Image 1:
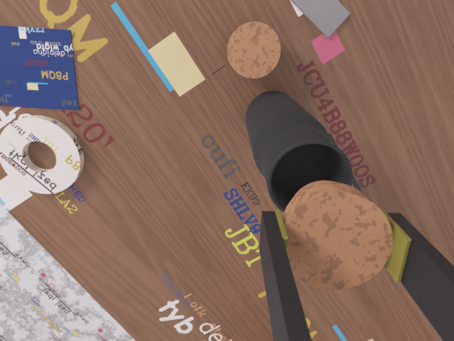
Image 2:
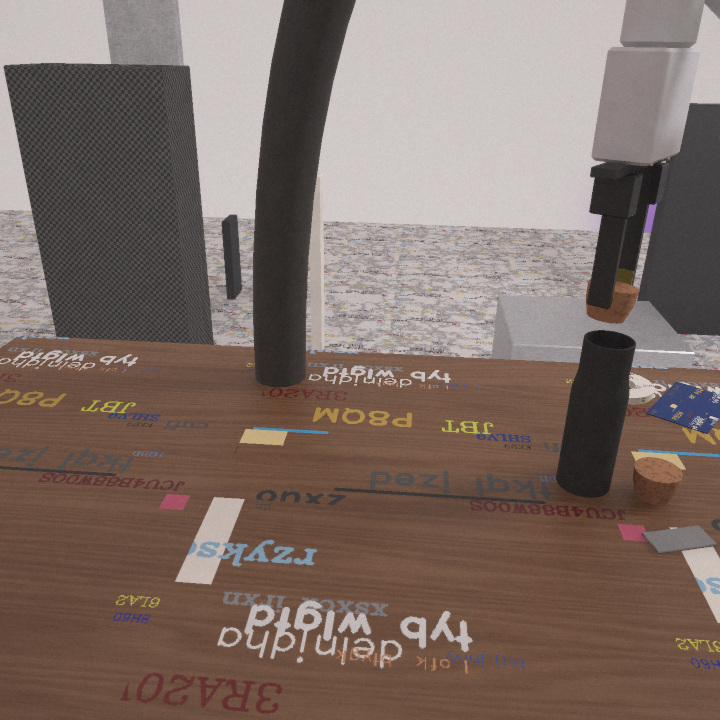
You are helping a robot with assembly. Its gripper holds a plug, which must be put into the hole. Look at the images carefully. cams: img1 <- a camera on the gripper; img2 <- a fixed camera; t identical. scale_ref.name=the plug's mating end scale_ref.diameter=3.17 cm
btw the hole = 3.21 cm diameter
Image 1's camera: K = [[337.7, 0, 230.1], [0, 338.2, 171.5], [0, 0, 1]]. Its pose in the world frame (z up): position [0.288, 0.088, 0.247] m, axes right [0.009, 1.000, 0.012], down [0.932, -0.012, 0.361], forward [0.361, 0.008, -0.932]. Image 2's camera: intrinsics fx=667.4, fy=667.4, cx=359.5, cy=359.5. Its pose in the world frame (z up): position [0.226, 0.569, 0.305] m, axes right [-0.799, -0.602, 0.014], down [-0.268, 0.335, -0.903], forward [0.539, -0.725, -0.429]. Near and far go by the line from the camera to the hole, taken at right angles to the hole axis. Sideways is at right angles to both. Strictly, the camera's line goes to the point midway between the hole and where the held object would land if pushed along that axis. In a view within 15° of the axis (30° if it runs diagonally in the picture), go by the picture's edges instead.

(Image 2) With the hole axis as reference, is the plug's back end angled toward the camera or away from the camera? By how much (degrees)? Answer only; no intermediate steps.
away, 5°
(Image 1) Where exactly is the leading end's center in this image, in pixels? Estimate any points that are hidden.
(322, 211)
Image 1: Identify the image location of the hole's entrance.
(310, 181)
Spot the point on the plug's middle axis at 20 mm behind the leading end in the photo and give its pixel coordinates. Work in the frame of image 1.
(333, 238)
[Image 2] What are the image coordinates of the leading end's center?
(605, 317)
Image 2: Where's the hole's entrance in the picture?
(609, 339)
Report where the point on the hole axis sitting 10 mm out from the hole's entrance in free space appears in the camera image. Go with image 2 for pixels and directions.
(612, 326)
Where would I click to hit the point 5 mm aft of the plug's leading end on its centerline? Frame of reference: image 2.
(606, 310)
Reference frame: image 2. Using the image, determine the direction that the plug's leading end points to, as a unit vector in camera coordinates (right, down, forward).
[-0.12, 0.92, 0.38]
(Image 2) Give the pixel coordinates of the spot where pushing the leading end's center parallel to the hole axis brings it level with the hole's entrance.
(601, 338)
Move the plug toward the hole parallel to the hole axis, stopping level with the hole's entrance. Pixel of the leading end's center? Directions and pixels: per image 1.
(312, 194)
